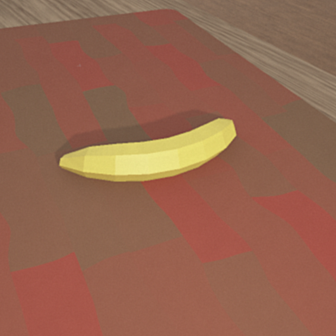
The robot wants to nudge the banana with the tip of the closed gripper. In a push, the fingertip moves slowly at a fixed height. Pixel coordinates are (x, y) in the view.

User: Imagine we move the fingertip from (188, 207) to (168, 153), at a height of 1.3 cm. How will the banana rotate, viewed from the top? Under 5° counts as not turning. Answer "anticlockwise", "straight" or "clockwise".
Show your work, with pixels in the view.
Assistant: In the view, it goes mostly up.
The center of mass is at (166, 152).
The push's line passes through the center of mass.
Pushing up, through the center of mass, slides it with almost no turn.
Answer: straight
